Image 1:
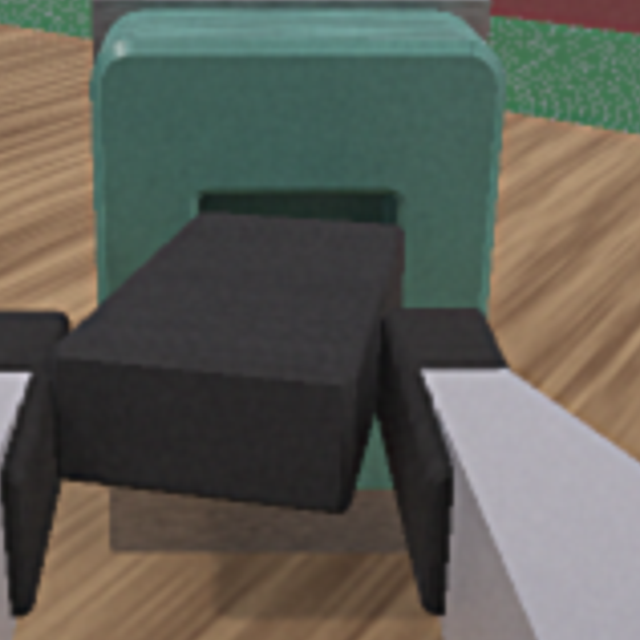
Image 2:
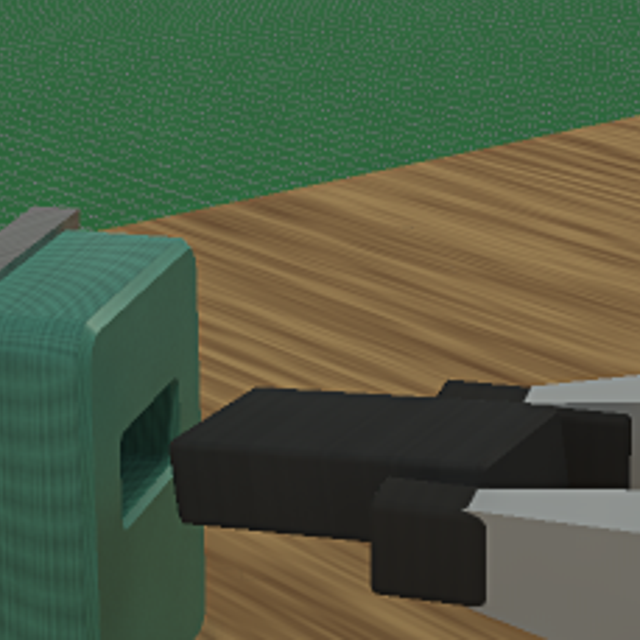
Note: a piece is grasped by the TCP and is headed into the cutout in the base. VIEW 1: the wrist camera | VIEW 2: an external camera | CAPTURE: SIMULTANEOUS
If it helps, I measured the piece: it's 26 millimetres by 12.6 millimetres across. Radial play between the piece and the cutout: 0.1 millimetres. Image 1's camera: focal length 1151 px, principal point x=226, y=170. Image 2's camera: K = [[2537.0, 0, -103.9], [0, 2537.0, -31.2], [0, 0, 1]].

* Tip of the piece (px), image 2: x=216, y=453
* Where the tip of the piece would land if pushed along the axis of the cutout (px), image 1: x=293, y=235
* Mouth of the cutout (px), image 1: x=297, y=242
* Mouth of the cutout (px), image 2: x=151, y=451
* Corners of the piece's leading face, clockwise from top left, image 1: x=203, y=217, x=398, y=230, x=394, y=316, x=202, y=300
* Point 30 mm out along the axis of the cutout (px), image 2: x=351, y=472
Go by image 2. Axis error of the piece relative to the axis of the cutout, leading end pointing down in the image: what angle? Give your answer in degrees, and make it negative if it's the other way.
1
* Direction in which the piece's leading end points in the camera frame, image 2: [-0.78, 0.05, 0.62]
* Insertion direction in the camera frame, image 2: [-0.92, -0.02, 0.40]
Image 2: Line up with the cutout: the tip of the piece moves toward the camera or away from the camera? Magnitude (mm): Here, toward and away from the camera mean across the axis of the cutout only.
Away, 1 mm
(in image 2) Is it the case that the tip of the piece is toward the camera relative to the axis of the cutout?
Yes
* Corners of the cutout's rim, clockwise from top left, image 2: x=176, y=381, x=179, y=462, x=124, y=525, x=121, y=440
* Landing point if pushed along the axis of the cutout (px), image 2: x=150, y=446
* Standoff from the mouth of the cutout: 10 mm
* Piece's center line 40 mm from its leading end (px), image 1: x=220, y=391
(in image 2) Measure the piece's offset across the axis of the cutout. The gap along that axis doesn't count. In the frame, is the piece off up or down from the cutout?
up
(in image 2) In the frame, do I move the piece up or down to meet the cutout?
down
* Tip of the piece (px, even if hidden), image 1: x=297, y=266
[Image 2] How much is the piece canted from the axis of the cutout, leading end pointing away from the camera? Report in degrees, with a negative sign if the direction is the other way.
15
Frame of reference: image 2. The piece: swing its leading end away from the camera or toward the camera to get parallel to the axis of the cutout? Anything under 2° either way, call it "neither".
Toward
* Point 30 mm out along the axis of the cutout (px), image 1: x=314, y=350
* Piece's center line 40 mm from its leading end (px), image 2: x=468, y=473
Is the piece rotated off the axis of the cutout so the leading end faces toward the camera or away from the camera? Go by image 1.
Away
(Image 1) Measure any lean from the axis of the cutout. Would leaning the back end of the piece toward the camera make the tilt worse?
Yes
